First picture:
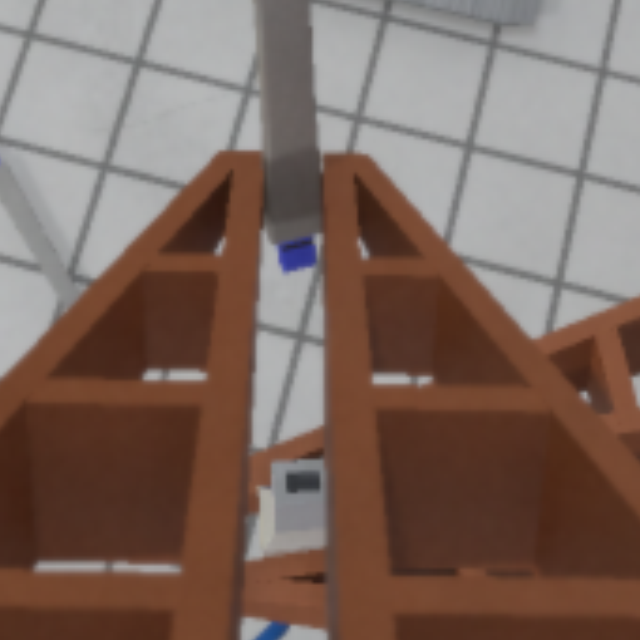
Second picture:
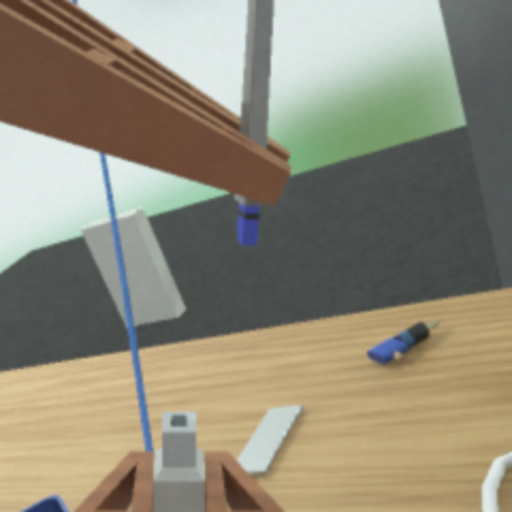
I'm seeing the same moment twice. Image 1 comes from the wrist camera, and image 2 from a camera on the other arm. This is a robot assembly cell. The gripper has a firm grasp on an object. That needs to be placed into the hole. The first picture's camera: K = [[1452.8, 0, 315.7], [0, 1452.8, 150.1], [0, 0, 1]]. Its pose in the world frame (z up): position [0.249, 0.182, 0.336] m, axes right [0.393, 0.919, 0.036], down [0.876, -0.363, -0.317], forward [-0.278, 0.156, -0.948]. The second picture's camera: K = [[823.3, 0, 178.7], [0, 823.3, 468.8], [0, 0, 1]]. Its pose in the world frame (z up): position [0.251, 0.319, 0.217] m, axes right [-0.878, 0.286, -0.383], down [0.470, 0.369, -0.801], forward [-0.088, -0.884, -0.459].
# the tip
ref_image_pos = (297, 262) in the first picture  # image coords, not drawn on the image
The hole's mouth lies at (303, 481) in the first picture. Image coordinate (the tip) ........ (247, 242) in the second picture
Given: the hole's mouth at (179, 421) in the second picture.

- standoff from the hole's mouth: 30.0 mm

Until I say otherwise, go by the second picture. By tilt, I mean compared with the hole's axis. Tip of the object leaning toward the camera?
Yes

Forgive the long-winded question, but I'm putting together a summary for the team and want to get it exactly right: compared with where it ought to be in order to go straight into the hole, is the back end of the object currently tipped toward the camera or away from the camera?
Away
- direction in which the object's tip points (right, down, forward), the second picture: [-0.02, 0.88, 0.48]
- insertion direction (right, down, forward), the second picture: [0.00, 0.86, 0.51]

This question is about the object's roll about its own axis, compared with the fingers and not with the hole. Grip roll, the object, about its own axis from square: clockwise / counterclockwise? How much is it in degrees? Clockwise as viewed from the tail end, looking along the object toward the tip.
Unclear from this view: probably between 0 degrees and 28 degrees counterclockwise. I'd look again from closer, or from another side.
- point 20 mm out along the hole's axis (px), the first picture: (305, 392)

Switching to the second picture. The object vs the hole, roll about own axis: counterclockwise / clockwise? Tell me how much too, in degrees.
Unclear from this view: probably between 4 degrees clockwise and 24 degrees counterclockwise. I'd look again from closer, or from another side.
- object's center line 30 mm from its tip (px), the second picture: (260, 13)
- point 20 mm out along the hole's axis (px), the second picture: (179, 307)
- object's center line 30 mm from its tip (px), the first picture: (285, 64)
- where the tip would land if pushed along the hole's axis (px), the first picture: (295, 407)

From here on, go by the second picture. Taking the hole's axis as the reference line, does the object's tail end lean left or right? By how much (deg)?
right, 1 degree
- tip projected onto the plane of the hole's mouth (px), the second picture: (239, 420)
